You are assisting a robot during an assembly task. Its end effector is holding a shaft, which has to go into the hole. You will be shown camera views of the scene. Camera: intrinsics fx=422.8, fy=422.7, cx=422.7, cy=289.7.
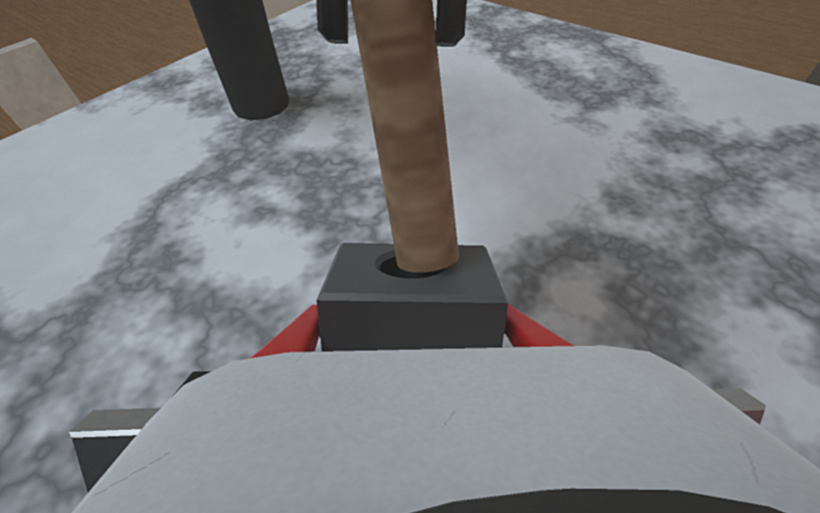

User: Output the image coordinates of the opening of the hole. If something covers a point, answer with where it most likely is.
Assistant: [411, 262]

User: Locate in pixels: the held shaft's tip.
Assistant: [427, 258]

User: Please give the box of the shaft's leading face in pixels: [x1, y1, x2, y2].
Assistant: [397, 246, 459, 272]

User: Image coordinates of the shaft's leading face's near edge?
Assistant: [428, 271]

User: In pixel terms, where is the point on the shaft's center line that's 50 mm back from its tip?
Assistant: [401, 68]

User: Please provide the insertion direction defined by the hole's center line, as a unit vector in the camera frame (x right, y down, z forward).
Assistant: [-0.03, 0.89, 0.46]

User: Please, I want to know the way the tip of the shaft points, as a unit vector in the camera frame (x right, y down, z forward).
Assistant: [0.13, 0.88, 0.45]

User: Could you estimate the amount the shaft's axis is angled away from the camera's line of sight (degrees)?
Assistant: 67 degrees

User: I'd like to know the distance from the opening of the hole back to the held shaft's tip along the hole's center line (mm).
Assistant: 2 mm

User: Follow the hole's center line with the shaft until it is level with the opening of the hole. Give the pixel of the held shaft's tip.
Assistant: [427, 263]

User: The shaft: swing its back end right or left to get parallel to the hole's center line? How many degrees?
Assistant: right, 9 degrees

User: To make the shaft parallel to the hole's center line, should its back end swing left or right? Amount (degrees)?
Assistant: right, 9 degrees

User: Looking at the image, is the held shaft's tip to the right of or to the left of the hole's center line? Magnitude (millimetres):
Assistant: right, 5 mm

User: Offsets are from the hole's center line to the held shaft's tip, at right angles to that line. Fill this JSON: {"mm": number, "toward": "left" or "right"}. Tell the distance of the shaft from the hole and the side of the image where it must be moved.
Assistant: {"mm": 5, "toward": "left"}

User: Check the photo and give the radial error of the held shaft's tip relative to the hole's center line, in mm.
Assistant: 5 mm
